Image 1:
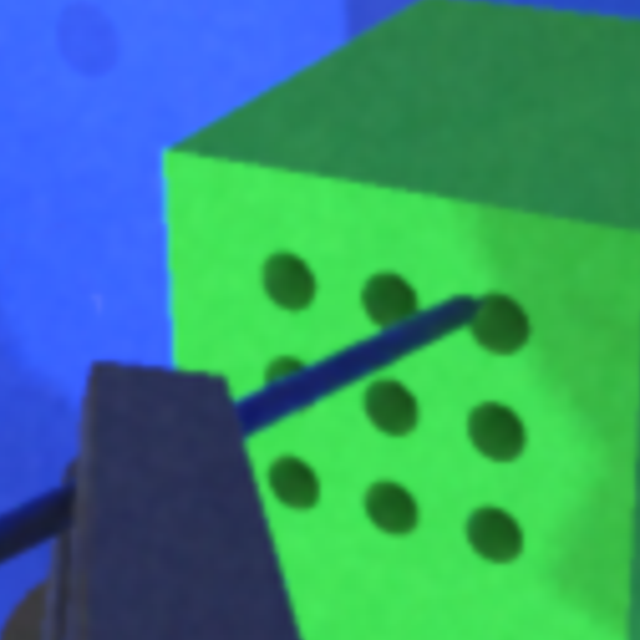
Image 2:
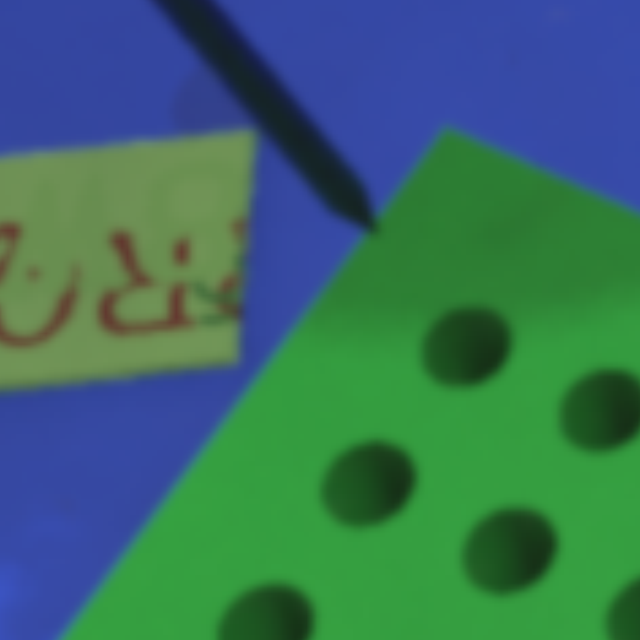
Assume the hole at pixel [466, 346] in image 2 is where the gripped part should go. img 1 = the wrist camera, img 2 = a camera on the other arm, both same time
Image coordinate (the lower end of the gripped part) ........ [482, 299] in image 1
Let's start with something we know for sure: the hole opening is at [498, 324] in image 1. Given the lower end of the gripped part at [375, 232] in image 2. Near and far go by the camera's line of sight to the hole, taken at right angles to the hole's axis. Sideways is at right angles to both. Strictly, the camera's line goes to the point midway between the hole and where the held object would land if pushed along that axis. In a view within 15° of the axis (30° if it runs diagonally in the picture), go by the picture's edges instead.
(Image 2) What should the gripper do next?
Tilt the gripped part's tail end 3° to the right and 9° nearer to the camera, pivoting on its tip. Shift the gripped part 5.3 mm nearer to the camera. Then slide it straight in.
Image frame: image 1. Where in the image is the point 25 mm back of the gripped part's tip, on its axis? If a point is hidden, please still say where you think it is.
[309, 385]
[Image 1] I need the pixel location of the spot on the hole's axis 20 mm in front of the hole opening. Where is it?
[364, 433]
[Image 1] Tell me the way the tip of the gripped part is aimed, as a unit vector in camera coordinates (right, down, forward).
[0.59, -0.28, 0.75]
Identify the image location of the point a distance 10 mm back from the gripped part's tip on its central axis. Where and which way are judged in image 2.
[292, 131]
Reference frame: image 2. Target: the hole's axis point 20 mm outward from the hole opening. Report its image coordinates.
[352, 180]
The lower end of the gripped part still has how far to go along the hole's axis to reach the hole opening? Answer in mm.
6.5 mm
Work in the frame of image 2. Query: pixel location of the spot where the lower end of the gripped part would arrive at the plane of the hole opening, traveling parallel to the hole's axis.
[411, 284]
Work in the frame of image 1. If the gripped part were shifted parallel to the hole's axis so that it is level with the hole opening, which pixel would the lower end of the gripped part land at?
[523, 266]
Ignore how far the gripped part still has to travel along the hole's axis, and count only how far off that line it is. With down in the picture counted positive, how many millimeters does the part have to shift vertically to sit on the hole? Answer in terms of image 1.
2.1 mm
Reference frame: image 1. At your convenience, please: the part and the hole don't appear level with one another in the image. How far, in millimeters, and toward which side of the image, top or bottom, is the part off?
Toward the top, 2.1 mm
